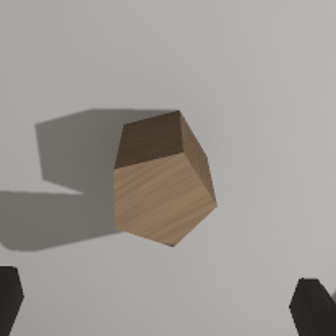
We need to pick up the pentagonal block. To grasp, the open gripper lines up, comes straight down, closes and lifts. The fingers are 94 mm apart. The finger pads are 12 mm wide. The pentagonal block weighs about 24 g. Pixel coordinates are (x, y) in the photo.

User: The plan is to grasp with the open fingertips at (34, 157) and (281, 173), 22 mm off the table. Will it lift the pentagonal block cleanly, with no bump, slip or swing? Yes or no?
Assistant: Yes
